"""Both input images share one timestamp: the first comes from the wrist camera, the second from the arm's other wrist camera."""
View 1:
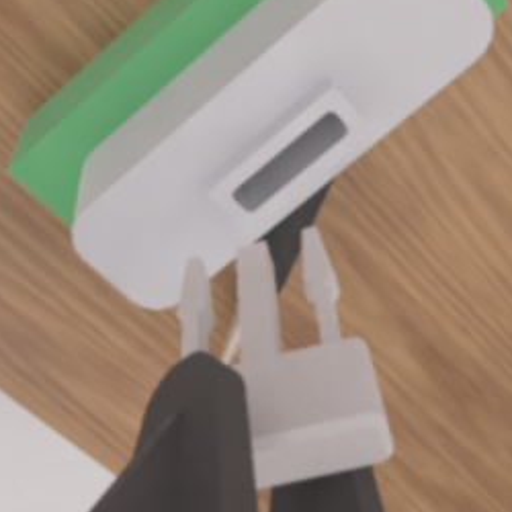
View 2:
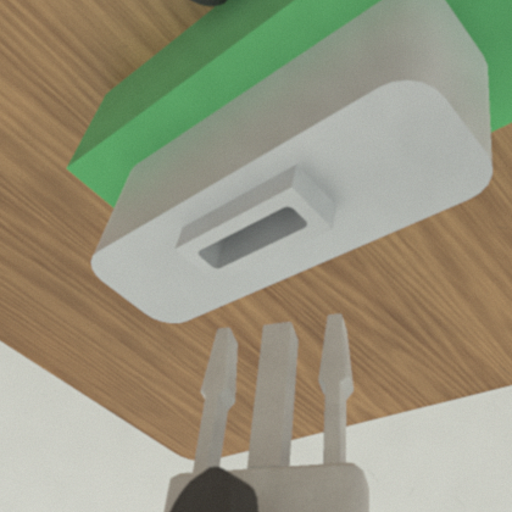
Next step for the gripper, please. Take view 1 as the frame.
Swing the held buckle's tail end 6 deg right and 3 deg towards the camera, pivoting on its tip. Turn it 25 deg counterclockwise, as seen from its tail end. Move the held buckle 11.1 mm right and 1.7 mm towards the camera. Then slide it straight in.
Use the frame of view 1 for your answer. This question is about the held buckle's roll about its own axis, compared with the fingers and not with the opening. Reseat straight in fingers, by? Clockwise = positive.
-32°
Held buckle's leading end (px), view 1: [254, 254]
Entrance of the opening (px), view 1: [289, 162]
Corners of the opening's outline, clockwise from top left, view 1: [228, 194], [331, 108], [352, 131], [250, 215]
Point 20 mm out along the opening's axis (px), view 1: [310, 210]
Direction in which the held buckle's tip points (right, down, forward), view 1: [-0.02, -0.45, 0.89]
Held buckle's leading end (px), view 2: [281, 330]
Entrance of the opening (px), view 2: [250, 239]
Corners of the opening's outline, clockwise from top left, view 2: [195, 252], [289, 204], [310, 225], [216, 270]
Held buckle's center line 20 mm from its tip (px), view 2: [271, 431]
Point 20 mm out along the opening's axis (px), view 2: [229, 318]
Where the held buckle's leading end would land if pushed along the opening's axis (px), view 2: [301, 227]
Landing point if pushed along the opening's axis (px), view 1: [237, 189]
